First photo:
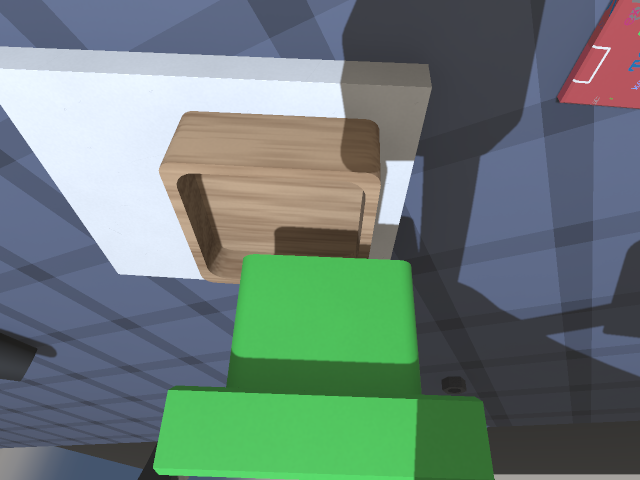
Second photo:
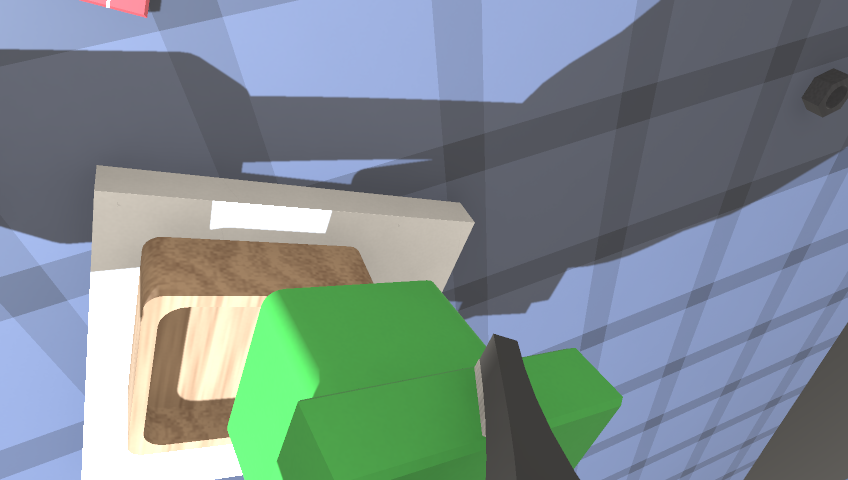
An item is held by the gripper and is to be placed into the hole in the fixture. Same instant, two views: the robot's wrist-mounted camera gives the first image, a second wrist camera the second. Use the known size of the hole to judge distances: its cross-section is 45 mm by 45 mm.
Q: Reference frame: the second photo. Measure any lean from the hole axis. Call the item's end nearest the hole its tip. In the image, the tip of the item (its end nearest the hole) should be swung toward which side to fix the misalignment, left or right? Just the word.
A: right

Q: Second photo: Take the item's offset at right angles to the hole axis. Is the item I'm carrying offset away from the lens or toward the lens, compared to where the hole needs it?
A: It's offset toward the lens.

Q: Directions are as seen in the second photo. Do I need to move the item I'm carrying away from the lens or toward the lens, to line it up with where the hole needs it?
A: I need to move it away from the lens.

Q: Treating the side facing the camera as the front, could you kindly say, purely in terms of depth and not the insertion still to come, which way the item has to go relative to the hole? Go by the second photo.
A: Toward the back

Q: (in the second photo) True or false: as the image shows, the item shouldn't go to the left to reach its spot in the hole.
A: False

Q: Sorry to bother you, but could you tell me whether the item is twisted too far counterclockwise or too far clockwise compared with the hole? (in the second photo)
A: Clockwise
